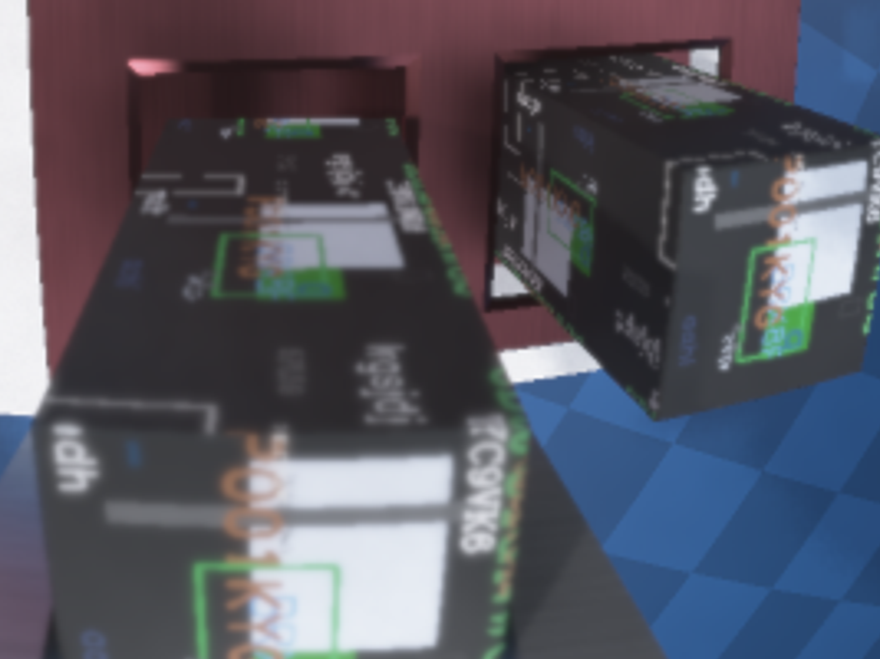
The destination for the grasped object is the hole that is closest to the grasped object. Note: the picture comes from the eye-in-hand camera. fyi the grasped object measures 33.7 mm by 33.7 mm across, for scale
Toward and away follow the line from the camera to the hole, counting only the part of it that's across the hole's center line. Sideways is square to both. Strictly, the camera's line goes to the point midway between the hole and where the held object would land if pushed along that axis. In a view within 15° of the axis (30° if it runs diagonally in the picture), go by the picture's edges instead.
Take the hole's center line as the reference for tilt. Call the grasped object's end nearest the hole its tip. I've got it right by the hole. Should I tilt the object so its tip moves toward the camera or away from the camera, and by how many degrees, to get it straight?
Tip toward the camera, 3°

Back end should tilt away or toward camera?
away

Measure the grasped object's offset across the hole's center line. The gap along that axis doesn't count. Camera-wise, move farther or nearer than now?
Nearer

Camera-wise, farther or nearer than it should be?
Farther

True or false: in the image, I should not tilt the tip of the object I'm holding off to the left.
False
